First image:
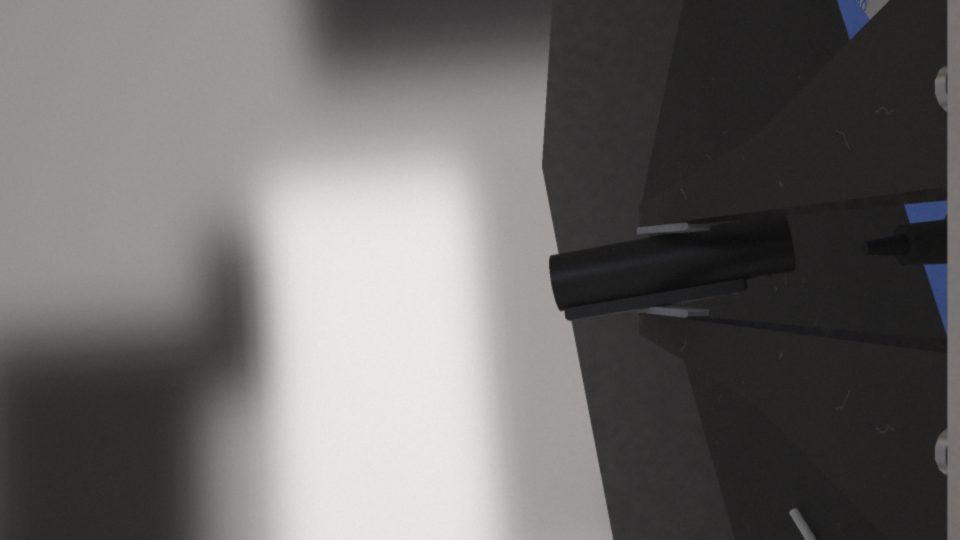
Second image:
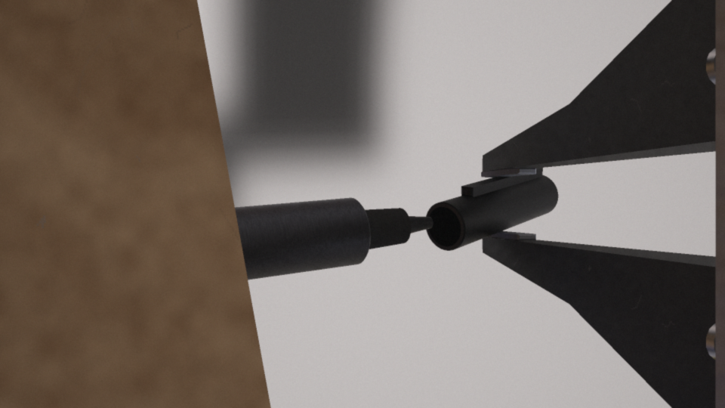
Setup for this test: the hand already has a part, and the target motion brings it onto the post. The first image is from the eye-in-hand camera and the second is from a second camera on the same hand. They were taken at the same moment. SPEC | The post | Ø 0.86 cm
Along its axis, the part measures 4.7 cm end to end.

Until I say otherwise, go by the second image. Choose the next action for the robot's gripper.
Swing the part's rear end 7° down in the image and 17° towards the camera, pivoting on its leading end. Move the part 1 mm up in the image and 9 mm towards the camera. Then guide it straight on.
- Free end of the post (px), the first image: (864, 247)
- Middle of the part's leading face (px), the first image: (789, 241)
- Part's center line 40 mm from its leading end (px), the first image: (590, 277)
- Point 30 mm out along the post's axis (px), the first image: (707, 260)
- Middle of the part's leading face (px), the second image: (444, 226)
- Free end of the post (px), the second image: (429, 222)
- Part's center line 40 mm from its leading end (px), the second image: (526, 198)
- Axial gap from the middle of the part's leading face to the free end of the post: 10 mm
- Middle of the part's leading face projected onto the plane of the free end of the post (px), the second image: (408, 230)
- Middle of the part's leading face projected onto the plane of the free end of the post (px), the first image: (840, 237)

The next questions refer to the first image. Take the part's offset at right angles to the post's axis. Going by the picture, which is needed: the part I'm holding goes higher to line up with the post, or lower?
lower

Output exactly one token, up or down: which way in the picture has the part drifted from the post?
up
